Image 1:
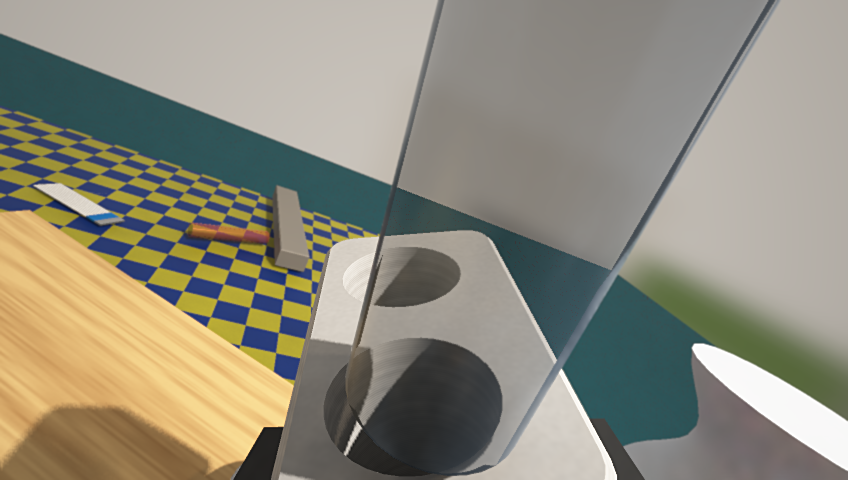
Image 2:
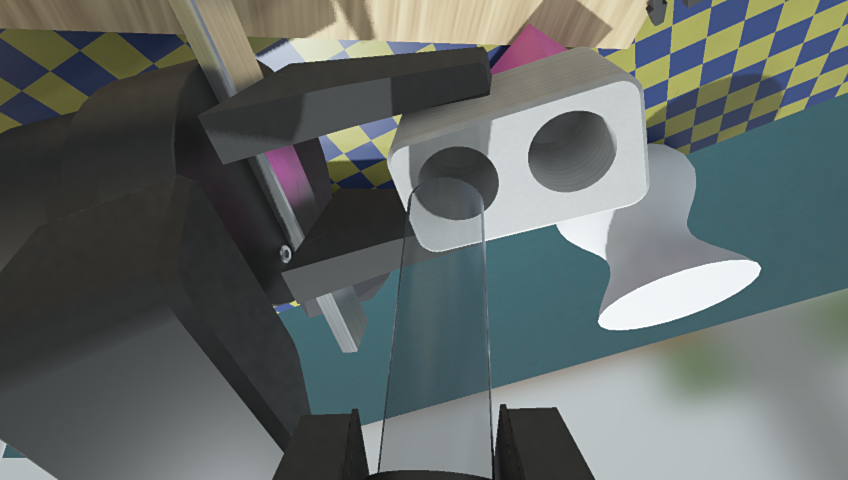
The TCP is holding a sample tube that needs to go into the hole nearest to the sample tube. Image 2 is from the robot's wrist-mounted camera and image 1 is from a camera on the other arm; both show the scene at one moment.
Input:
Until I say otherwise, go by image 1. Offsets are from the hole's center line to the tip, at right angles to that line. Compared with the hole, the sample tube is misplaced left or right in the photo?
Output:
Right

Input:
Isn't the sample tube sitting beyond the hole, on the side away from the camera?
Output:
No

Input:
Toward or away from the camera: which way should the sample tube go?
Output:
Away from the camera

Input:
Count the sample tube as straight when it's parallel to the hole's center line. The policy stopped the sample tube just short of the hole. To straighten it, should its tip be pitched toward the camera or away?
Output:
Its tip should be pitched toward the camera.

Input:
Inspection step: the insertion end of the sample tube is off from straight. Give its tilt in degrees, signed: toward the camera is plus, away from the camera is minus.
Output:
-5°

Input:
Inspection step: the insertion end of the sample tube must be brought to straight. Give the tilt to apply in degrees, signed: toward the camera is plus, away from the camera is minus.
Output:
5°

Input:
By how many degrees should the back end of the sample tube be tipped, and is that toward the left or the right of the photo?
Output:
17°, toward the left.

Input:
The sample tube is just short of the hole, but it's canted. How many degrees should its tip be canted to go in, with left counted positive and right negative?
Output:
-17°

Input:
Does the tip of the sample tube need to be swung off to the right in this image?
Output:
Yes.
